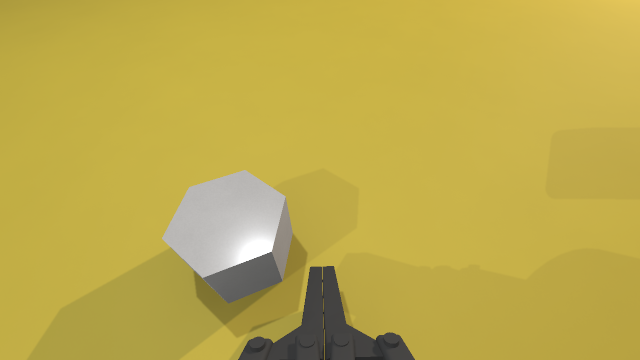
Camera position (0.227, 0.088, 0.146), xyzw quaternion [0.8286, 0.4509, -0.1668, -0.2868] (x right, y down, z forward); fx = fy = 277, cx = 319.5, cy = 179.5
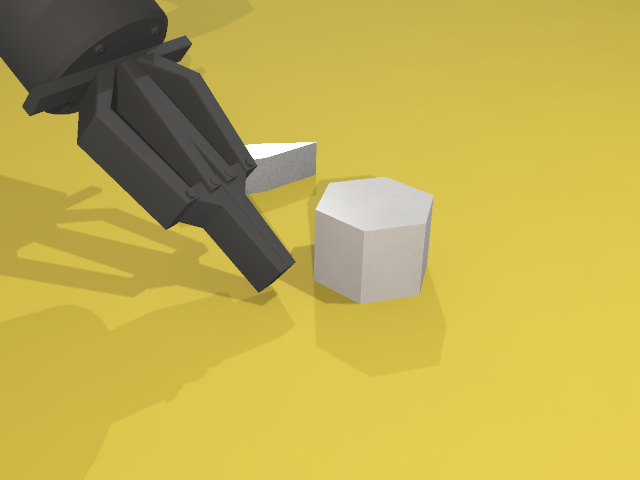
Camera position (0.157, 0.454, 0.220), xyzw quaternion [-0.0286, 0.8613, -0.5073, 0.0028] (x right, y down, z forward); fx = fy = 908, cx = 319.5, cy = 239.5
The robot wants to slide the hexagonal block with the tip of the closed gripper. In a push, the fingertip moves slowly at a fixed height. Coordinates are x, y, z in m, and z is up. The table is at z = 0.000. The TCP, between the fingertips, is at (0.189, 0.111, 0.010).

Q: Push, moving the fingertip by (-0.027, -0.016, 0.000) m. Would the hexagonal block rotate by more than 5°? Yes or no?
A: No

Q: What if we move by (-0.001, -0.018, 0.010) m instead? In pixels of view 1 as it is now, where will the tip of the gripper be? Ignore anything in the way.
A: (285, 297)

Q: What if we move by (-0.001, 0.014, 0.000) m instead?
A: (345, 268)
